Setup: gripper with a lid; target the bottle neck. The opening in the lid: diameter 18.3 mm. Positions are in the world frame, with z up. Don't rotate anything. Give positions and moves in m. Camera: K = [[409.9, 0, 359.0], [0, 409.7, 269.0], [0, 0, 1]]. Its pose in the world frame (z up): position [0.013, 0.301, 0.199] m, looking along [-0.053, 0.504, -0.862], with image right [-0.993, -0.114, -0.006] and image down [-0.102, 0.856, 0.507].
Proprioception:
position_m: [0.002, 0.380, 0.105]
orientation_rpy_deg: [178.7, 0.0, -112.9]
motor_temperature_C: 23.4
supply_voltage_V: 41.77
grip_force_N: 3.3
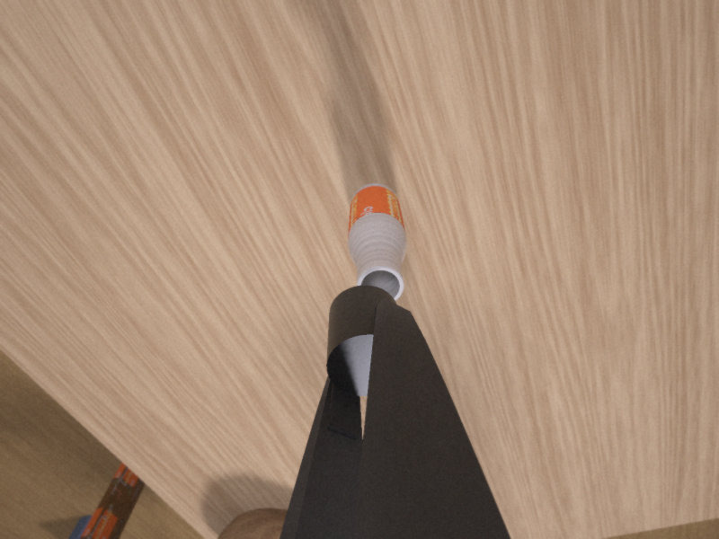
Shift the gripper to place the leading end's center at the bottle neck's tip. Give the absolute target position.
[-0.004, 0.379, 0.089]
